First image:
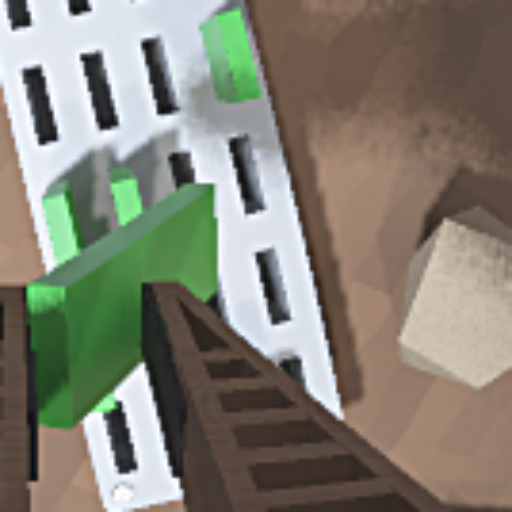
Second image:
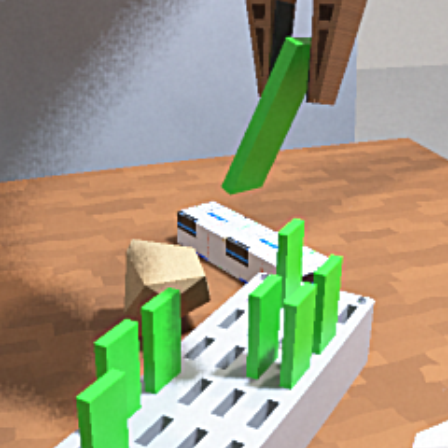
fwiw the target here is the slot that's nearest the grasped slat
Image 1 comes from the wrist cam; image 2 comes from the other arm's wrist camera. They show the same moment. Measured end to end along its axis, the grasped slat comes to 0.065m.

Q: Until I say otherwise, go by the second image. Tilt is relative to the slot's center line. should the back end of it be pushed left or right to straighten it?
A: left
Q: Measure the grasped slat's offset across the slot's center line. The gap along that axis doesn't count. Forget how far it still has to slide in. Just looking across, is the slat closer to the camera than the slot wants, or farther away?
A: closer
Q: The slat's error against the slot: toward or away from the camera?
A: Toward
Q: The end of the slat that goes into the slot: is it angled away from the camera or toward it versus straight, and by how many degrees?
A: Away from the camera, 10°
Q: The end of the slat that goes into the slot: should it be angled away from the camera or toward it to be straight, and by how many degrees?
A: Toward the camera, 10°
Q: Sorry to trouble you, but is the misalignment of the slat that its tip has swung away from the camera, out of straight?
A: Yes
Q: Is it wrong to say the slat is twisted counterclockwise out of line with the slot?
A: Yes
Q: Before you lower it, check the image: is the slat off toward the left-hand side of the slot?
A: No
